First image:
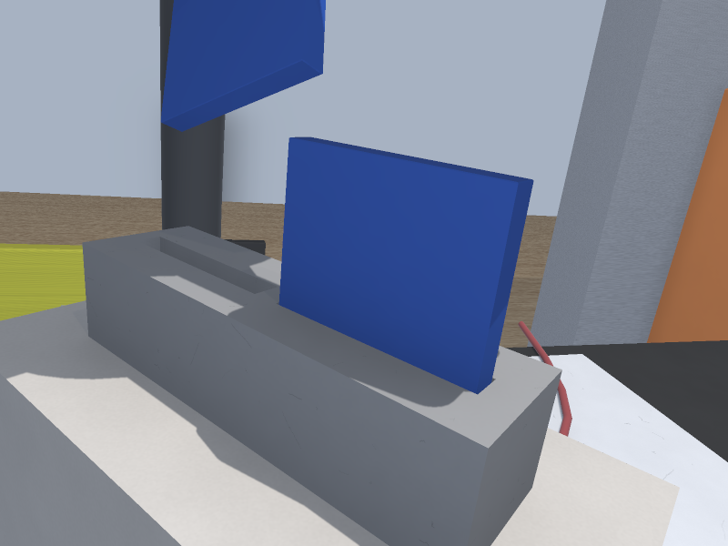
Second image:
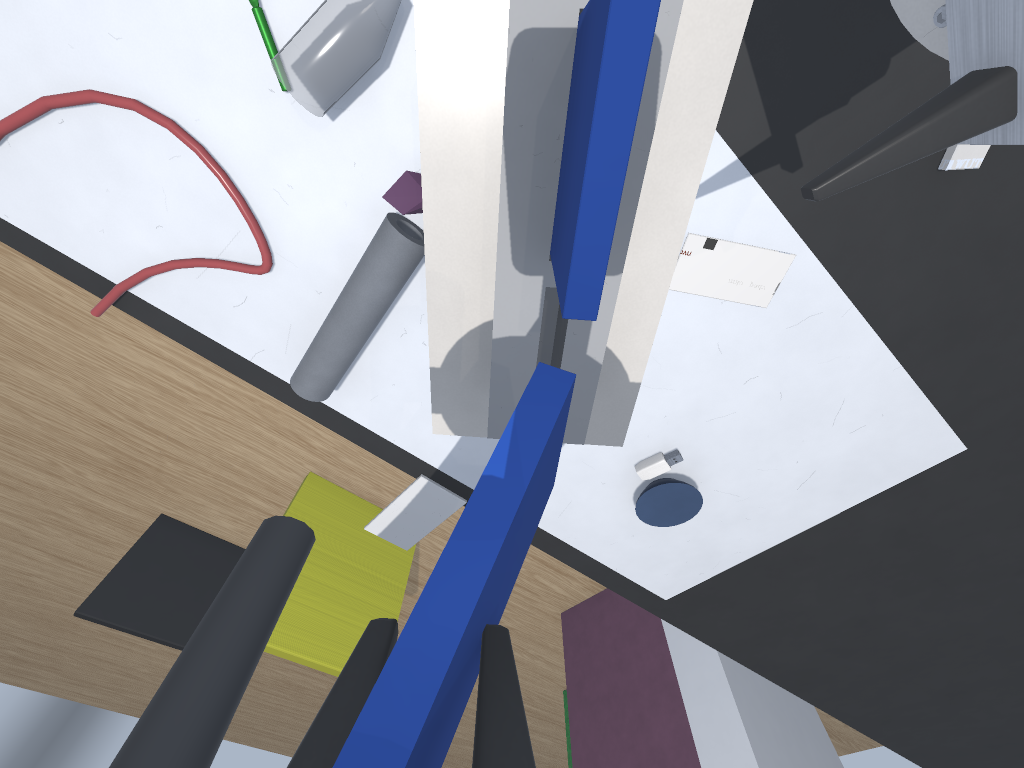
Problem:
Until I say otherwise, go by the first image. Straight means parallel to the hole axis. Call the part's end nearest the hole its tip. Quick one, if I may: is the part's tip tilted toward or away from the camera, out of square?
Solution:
Toward

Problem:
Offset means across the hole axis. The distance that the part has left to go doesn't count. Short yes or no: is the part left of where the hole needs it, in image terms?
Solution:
No

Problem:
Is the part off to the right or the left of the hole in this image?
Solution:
The right

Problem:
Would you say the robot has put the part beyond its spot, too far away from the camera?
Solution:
No

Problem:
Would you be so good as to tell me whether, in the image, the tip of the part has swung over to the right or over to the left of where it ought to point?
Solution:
It has swung 3.4° over to the left.
